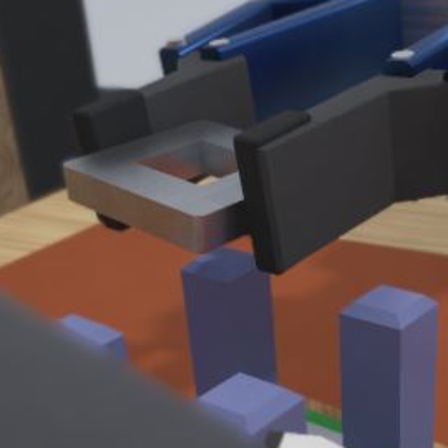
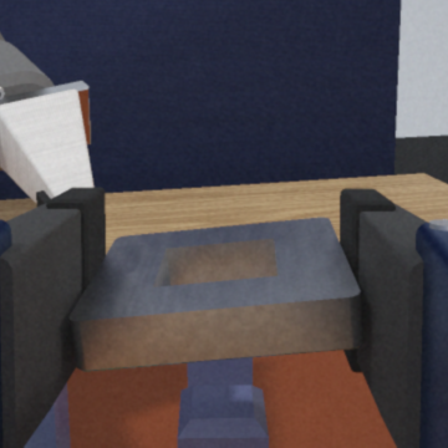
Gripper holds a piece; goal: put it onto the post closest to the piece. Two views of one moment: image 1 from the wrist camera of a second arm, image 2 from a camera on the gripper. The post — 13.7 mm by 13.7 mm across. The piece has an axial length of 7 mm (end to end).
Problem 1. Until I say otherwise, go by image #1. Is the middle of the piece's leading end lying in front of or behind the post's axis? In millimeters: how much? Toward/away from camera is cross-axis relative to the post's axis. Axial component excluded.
In front, 2.7 mm
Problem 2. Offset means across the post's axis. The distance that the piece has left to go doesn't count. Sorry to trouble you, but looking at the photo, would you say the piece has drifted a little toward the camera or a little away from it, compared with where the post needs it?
toward
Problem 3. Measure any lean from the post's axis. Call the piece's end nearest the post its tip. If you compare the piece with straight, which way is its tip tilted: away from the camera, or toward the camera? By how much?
Away from the camera, 5 degrees
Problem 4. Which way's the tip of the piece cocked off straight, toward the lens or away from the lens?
Away
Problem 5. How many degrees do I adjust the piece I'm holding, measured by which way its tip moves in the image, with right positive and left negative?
3°
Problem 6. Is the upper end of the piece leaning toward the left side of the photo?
No
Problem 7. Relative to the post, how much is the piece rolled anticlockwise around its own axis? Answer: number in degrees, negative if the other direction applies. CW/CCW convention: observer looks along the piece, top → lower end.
-3
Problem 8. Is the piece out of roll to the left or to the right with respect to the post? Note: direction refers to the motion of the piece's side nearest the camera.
Left
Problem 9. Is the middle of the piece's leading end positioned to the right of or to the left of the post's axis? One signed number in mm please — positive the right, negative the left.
-3.0
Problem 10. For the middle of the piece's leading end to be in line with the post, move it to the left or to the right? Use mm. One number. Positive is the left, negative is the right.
-3.0
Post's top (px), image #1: (224, 257)
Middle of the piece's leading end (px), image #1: (203, 196)
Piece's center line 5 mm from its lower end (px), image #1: (201, 172)
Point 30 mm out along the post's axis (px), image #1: (209, 114)
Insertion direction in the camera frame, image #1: [0.04, 0.87, 0.49]
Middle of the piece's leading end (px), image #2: (222, 305)
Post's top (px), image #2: (222, 401)
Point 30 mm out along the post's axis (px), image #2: (220, 218)
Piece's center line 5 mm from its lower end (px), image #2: (219, 275)
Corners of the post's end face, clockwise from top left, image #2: (192, 385), (251, 385), (254, 418), (190, 418)
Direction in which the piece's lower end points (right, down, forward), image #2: [0.11, 0.98, 0.17]
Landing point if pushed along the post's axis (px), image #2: (223, 387)
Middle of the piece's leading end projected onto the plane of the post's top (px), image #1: (210, 263)
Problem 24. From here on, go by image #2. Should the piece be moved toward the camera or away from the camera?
toward the camera
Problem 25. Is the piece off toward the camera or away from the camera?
away from the camera
